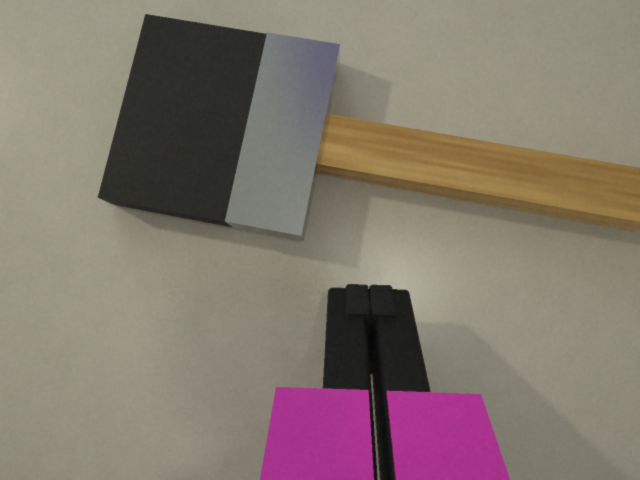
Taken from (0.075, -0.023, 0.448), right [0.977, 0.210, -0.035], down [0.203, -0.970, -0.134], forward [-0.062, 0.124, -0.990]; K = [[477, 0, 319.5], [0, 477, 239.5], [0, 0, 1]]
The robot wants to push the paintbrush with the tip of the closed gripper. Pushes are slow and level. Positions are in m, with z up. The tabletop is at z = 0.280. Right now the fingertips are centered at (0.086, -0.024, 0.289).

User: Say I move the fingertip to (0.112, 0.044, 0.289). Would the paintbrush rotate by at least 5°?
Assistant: Yes.

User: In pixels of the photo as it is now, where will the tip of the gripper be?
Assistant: (481, 136)

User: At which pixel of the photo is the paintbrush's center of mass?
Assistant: (312, 142)
